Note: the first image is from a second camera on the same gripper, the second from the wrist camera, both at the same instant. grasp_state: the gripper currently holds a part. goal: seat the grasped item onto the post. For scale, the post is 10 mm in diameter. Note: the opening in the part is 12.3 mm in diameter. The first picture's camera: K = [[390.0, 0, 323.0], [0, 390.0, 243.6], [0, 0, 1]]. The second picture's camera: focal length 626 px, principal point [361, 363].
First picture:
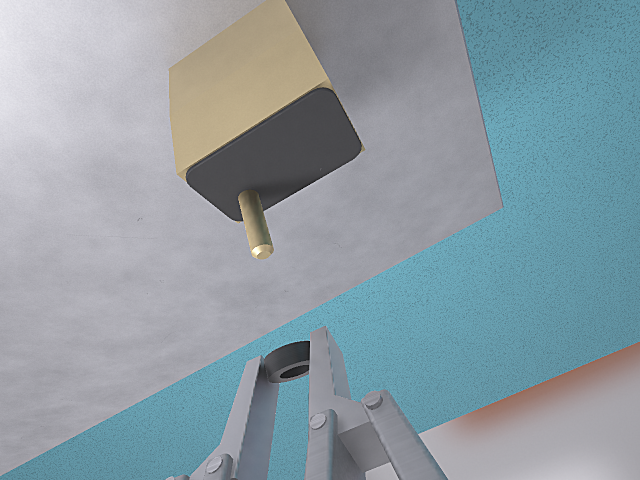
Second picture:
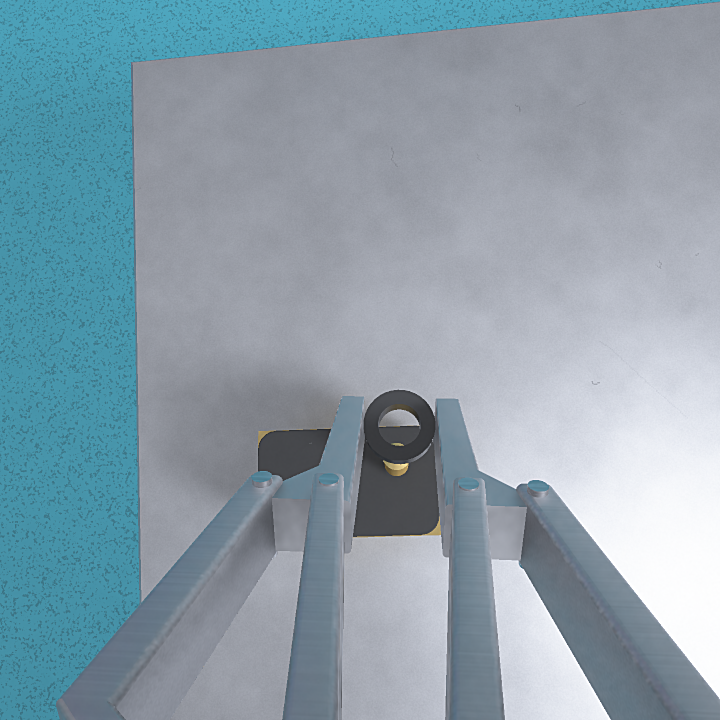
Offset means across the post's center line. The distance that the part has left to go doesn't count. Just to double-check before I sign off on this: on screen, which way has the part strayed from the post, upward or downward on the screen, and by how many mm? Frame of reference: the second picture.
Upward, 3.5 mm
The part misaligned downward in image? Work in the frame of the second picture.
No
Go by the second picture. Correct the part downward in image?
Yes
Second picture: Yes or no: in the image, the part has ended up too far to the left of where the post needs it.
No
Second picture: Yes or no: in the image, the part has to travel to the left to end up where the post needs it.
Yes
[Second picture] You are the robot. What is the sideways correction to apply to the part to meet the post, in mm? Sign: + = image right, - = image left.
-0.9 mm
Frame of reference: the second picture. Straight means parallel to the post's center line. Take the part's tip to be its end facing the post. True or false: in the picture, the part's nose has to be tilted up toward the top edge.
True
